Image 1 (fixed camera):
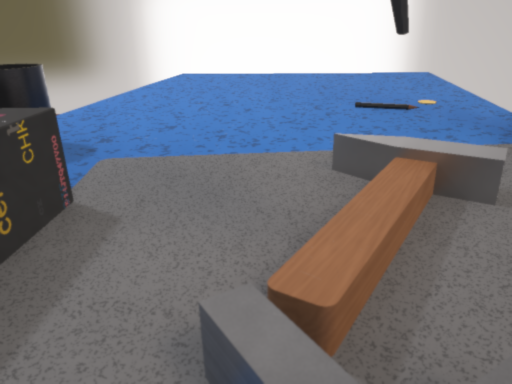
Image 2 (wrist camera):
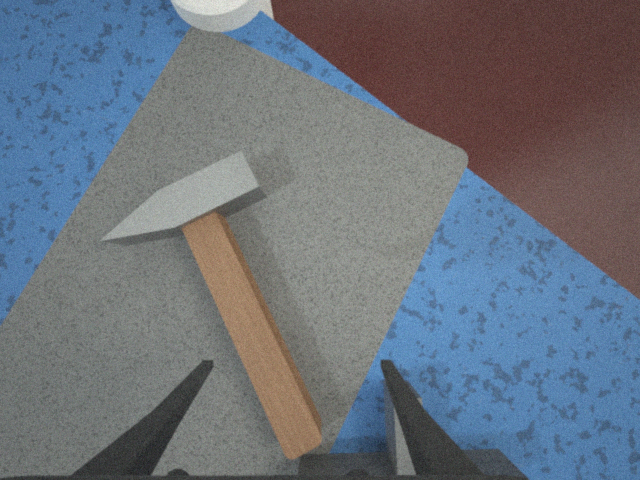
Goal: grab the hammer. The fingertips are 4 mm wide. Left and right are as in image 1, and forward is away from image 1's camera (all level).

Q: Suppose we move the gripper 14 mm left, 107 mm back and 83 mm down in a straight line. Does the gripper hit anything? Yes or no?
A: No
